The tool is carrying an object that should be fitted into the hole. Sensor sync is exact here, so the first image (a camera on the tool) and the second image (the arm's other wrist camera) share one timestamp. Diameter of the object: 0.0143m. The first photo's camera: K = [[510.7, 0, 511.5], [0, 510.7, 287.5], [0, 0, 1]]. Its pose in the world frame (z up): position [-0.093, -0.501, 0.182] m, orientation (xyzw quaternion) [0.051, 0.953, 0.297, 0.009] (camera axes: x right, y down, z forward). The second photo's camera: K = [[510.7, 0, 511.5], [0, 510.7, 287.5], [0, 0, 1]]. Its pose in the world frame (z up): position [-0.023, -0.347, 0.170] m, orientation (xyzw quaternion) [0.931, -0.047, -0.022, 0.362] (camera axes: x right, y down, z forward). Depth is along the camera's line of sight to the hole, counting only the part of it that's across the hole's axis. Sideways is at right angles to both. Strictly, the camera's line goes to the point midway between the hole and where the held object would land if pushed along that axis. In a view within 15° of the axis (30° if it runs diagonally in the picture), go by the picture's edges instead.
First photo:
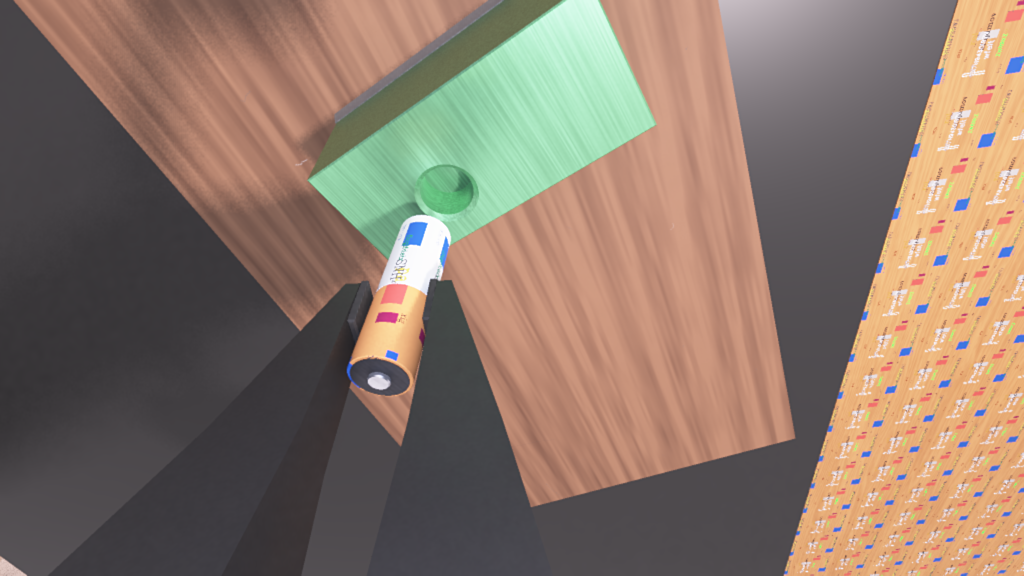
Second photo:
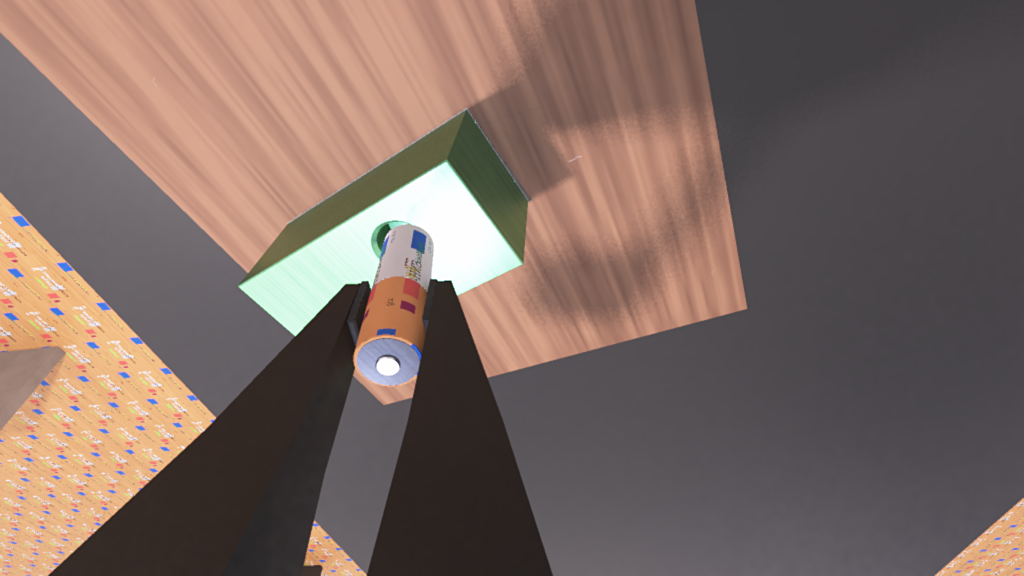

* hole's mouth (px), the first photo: (446, 194)
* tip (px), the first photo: (425, 235)
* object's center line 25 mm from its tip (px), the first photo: (406, 296)
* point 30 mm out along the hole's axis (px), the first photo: (442, 253)
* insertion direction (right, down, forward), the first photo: [-0.07, -0.63, 0.77]
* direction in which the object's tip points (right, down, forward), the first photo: [0.07, -0.69, 0.72]
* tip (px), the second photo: (409, 245)
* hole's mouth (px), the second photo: (400, 246)
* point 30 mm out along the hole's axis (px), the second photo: (374, 307)
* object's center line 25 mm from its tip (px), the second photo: (400, 294)
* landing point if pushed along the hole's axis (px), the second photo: (417, 227)
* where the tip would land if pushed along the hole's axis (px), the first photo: (428, 215)
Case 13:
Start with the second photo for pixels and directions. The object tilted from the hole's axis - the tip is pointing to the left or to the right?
left
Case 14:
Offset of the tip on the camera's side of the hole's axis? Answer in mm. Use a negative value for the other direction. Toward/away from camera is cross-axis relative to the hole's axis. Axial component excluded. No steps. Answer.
9.1
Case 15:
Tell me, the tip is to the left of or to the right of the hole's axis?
right
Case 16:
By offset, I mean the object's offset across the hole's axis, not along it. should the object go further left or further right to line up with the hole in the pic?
further left
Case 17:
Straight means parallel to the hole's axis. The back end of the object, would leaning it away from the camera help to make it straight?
Yes
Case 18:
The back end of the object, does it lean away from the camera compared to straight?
No
